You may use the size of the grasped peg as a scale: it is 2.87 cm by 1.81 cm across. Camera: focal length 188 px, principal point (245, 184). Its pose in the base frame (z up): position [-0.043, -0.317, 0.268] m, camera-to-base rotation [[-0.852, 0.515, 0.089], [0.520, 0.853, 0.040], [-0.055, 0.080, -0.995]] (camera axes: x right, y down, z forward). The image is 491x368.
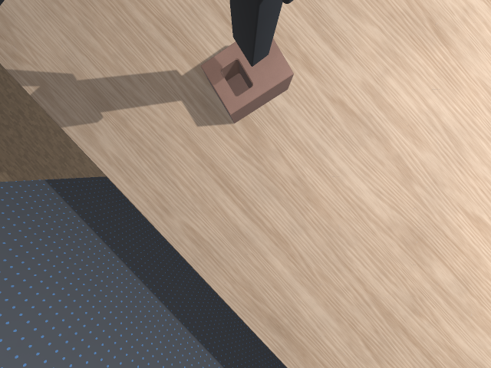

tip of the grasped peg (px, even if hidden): (251, 45)
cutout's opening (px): (236, 77)
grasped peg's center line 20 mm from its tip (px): (252, 31)
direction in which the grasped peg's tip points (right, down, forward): [-0.01, -0.19, 0.98]
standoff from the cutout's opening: 31.7 mm
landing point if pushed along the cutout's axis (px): (251, 66)
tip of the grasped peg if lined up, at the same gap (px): (232, 59)
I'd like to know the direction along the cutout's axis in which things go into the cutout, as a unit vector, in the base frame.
[0.00, 0.00, -1.00]
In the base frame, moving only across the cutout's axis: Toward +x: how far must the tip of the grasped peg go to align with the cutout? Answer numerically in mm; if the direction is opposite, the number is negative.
19.0
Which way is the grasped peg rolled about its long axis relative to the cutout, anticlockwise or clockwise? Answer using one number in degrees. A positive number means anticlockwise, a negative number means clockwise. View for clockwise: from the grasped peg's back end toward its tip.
3
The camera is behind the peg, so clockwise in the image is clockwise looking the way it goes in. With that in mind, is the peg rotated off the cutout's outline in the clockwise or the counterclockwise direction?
It's rotated off in the counterclockwise direction.
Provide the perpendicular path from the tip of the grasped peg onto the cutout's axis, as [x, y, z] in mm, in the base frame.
[19.0, 0.9, 0.0]
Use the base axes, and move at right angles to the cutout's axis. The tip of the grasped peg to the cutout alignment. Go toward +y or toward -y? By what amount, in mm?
0.9 mm +y
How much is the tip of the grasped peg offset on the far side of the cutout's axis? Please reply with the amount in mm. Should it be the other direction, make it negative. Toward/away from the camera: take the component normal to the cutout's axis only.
8.5
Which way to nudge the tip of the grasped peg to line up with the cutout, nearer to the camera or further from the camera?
nearer
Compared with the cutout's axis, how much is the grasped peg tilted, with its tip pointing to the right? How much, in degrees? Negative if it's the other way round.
-3
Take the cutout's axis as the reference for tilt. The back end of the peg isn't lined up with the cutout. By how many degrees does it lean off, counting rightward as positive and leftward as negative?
+3°
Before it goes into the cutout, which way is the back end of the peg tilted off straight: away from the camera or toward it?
The back end is tilted 7° toward the camera.
